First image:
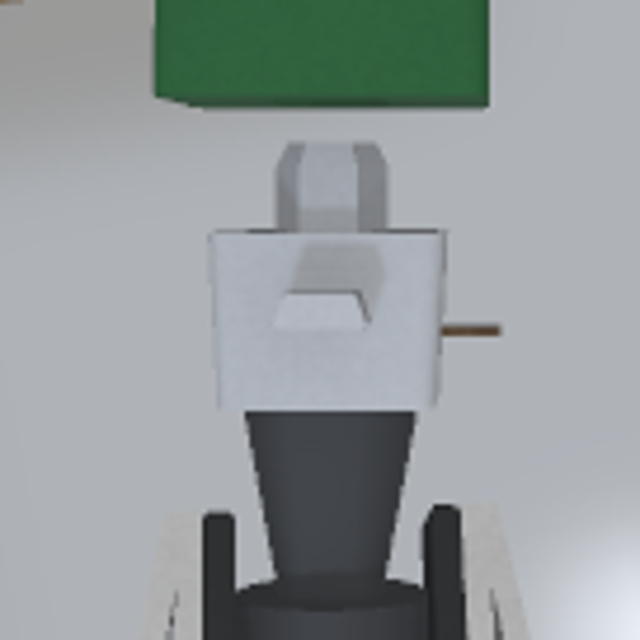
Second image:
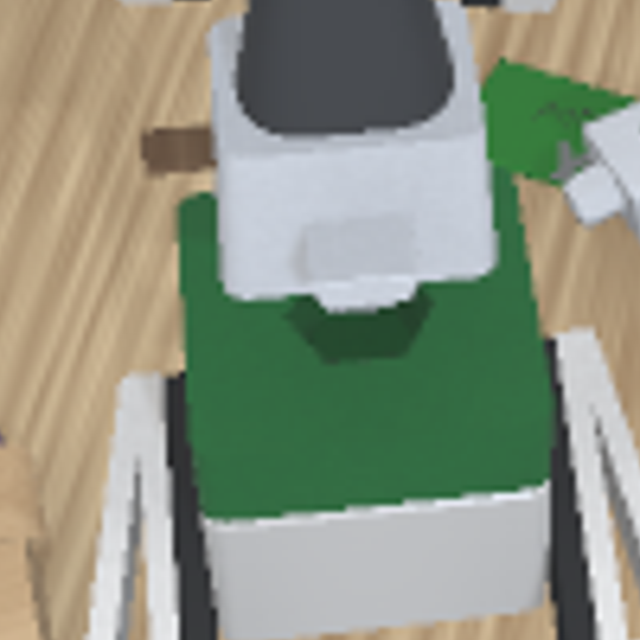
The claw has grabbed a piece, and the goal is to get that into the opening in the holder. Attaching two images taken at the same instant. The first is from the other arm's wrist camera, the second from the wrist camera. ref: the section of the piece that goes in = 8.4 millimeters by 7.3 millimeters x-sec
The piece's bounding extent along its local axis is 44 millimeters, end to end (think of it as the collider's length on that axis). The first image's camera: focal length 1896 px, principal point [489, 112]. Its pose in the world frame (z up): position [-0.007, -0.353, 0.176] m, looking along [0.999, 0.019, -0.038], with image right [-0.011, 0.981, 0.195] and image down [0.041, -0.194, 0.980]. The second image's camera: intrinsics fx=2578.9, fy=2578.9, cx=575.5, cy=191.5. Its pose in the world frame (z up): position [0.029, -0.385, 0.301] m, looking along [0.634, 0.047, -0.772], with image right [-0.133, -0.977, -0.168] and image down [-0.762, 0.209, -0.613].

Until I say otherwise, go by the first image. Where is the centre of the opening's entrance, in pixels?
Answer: [332, 102]
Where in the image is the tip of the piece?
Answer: [332, 142]
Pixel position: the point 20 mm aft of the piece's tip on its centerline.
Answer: [331, 412]
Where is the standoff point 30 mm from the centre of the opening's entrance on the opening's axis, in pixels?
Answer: [330, 507]
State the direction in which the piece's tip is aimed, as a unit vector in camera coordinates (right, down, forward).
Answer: [0.00, -1.00, 0.04]
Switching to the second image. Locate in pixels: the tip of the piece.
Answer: [357, 275]
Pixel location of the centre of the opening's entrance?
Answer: [359, 304]
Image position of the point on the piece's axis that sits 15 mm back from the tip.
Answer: [347, 123]
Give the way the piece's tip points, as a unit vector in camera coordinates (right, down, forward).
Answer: [-0.03, 0.64, 0.77]
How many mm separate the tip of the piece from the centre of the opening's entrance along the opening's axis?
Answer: 3.0 mm
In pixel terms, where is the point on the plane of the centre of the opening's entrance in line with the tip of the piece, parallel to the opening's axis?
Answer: [359, 304]
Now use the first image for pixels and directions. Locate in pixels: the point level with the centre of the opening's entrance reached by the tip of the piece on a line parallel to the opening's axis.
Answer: [332, 102]
